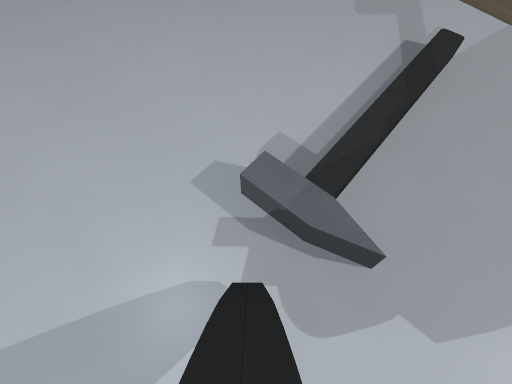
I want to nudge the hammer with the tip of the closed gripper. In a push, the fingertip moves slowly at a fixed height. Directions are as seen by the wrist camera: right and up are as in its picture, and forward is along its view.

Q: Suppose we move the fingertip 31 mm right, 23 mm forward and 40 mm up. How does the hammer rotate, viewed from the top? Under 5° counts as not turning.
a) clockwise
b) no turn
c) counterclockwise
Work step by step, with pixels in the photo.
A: The push goes from (247, 288) to (302, 207).
In the photo, it goes mostly up.
The center of mass is at (313, 189).
The push's line passes through the center of mass.
Pushing up, through the center of mass, slides it with almost no turn.
Answer: b

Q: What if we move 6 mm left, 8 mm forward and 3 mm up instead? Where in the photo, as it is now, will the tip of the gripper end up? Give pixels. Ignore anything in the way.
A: (236, 278)
